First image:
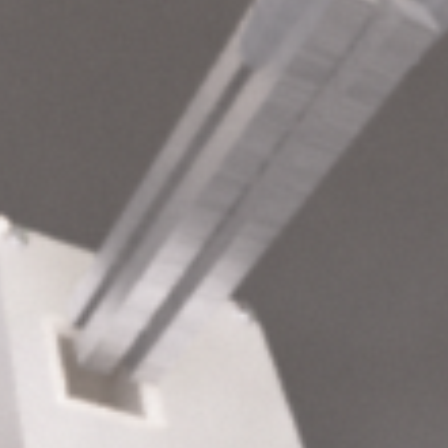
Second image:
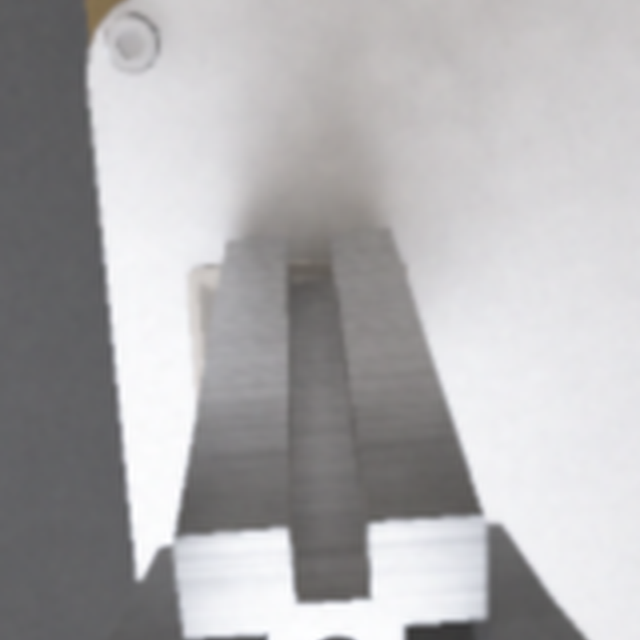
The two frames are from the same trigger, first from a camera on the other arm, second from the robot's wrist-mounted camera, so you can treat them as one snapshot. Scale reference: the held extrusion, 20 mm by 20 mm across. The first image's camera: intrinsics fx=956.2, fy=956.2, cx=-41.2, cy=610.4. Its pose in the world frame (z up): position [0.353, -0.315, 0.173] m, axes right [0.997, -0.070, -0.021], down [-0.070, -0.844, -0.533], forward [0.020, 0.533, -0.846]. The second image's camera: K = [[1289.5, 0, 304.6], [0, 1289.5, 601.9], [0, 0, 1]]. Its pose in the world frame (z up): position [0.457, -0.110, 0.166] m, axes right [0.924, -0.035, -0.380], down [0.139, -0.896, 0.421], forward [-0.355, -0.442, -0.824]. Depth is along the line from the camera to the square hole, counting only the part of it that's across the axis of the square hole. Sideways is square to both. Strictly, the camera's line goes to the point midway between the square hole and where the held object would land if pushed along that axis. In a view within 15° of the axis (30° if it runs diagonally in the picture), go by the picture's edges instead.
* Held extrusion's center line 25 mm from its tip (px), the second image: [318, 380]
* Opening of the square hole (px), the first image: [106, 370]
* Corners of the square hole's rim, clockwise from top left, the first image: [60, 327], [137, 350], [152, 415], [72, 392]
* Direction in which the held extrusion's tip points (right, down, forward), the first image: [-0.37, 0.49, 0.79]
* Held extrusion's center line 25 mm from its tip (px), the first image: [170, 260]
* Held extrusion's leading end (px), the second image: [313, 315]
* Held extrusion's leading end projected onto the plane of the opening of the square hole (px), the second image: [313, 312]

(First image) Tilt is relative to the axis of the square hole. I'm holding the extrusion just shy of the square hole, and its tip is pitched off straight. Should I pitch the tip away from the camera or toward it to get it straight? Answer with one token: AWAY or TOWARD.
TOWARD
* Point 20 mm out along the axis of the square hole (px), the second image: [306, 422]
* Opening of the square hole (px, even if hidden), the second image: [300, 373]
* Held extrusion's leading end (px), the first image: [111, 344]
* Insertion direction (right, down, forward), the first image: [-0.39, 0.51, 0.76]
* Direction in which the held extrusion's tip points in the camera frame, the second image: [-0.01, -0.47, 0.88]
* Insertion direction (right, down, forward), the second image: [-0.04, -0.44, 0.90]

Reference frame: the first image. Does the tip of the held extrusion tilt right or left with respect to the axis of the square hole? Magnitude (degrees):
0 degrees

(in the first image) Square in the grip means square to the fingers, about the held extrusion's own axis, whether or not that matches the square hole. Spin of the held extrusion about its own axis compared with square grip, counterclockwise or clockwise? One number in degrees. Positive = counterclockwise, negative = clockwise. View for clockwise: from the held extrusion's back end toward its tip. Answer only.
0

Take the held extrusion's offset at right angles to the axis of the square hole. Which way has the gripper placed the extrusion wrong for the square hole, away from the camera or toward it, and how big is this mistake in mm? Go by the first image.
Away from the camera, 8 mm.

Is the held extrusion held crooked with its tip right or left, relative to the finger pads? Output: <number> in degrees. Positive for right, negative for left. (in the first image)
0
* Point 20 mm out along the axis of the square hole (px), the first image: [154, 303]

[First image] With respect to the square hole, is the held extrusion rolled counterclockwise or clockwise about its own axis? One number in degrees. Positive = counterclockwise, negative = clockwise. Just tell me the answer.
2
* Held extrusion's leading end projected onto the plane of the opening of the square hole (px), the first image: [108, 349]
